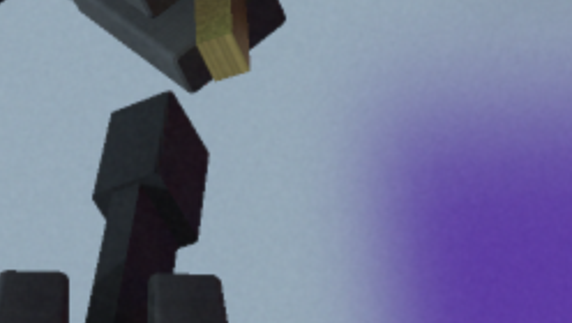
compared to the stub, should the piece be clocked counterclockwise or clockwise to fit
clockwise
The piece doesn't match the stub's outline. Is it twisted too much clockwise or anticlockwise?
anticlockwise
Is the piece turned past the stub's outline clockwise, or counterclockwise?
counterclockwise
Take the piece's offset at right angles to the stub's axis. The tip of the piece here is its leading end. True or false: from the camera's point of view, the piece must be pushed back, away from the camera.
False
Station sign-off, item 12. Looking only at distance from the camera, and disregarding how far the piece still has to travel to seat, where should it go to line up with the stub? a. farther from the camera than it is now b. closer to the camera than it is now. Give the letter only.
b
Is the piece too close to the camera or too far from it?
Too far
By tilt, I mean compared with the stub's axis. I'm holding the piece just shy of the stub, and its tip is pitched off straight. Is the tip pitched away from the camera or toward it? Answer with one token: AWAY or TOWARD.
AWAY
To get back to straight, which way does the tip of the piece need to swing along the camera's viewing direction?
Toward the camera
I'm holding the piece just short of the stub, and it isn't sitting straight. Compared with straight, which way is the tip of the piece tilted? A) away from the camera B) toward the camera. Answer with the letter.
A
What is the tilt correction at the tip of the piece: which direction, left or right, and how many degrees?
Left, 6°
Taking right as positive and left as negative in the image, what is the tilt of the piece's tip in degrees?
6°
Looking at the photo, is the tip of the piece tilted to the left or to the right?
To the right.
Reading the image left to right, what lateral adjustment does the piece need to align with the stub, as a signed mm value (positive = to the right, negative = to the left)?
+8.6 mm
